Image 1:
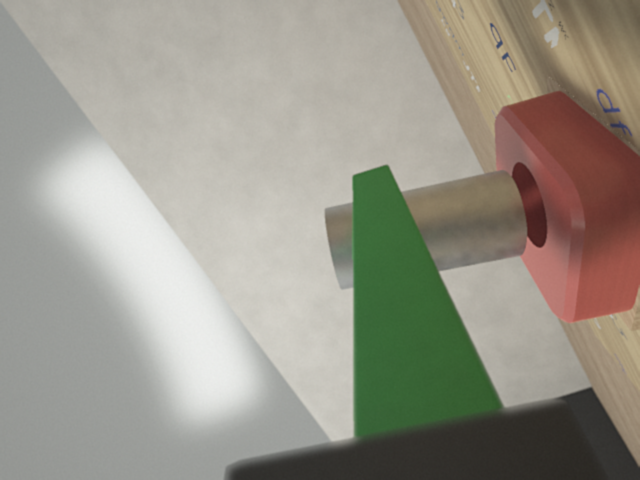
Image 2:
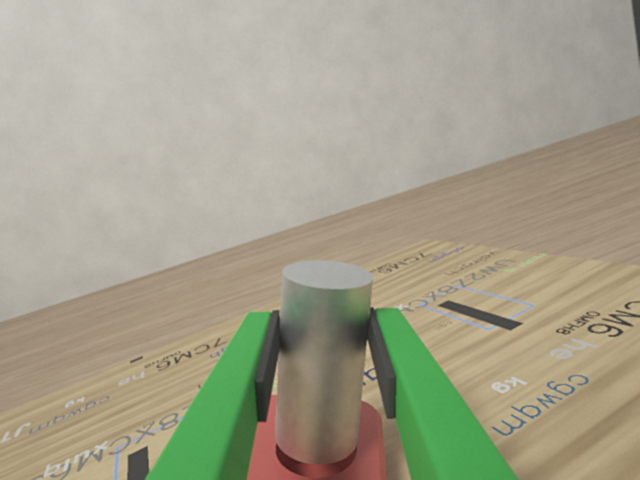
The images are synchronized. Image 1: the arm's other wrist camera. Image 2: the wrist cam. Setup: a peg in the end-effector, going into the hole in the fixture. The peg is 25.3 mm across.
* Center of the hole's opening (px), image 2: x=316, y=446
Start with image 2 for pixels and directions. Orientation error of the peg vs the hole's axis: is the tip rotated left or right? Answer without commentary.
Left
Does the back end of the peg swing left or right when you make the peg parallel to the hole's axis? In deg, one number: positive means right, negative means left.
-3
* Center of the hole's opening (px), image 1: x=528, y=205
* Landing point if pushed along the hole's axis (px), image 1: x=530, y=207
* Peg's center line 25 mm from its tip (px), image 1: x=422, y=230
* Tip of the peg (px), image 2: x=316, y=434
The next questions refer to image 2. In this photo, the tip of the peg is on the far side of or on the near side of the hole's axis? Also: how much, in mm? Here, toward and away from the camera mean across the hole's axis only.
2 mm to the near side
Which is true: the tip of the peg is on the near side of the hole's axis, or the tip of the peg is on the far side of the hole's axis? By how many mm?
2 mm to the near side
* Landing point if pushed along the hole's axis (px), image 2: x=316, y=450
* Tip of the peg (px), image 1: x=509, y=213
